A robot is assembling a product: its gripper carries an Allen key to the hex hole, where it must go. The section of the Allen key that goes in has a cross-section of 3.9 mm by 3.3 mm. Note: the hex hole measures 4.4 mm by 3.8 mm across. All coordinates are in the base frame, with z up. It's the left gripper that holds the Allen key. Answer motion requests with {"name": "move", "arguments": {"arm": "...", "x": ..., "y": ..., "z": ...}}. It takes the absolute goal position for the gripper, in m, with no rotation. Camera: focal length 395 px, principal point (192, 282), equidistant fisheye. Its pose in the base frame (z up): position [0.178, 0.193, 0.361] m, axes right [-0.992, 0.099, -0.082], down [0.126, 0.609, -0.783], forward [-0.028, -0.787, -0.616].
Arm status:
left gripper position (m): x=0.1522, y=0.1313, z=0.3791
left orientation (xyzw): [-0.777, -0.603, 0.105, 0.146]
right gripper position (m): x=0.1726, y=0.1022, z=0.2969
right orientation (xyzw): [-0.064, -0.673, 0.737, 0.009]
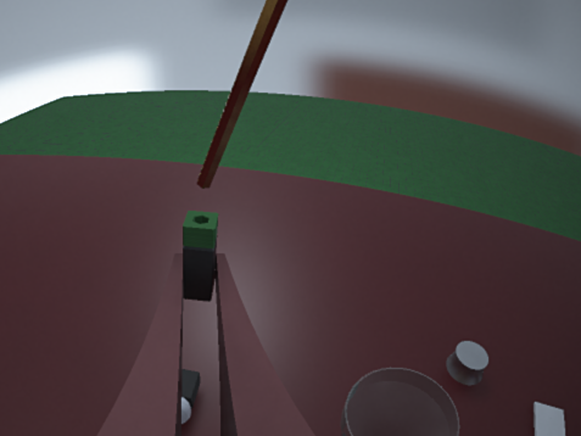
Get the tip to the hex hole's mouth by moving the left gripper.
{"name": "move", "arguments": {"arm": "left", "x": 0.1536, "y": 0.1331, "z": 0.3702}}
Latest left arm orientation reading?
[-0.777, -0.603, 0.105, 0.146]
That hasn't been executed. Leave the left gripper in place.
{"name": "move", "arguments": {"arm": "left", "x": 0.1522, "y": 0.1313, "z": 0.3791}}
